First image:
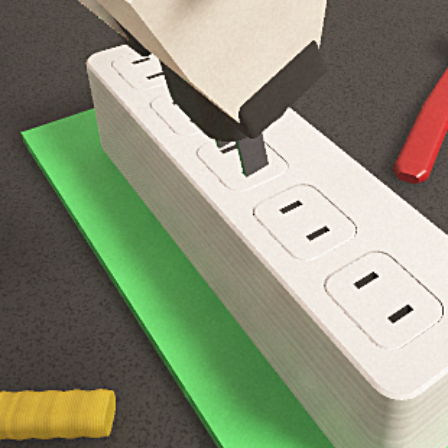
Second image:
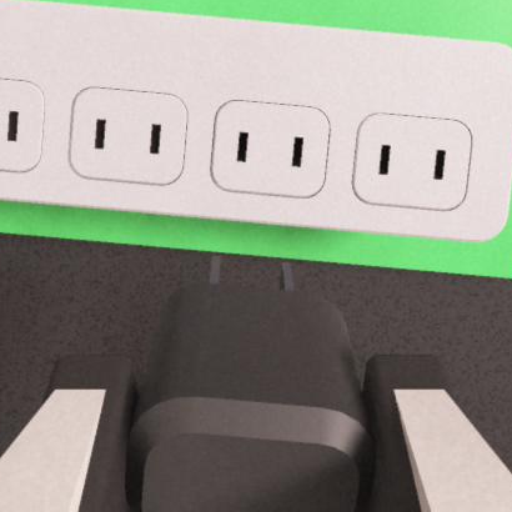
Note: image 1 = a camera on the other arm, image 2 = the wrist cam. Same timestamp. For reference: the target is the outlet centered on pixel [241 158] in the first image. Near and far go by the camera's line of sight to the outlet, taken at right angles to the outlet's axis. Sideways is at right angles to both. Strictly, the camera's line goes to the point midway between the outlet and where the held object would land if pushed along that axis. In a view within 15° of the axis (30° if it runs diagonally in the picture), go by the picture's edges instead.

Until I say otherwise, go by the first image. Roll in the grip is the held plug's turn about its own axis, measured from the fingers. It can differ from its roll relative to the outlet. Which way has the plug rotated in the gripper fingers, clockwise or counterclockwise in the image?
Clockwise

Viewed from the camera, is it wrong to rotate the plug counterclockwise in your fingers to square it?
No

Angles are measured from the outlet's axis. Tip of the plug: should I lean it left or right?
Left.

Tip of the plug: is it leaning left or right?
Right.

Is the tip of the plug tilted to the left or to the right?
The tip is tilted to the right.

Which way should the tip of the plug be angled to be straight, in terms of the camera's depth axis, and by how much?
Toward the camera, 6.0°

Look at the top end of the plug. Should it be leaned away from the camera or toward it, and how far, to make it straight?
Away from the camera, 6.0 degrees

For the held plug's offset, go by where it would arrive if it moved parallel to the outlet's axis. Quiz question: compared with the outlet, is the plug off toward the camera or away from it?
Toward it
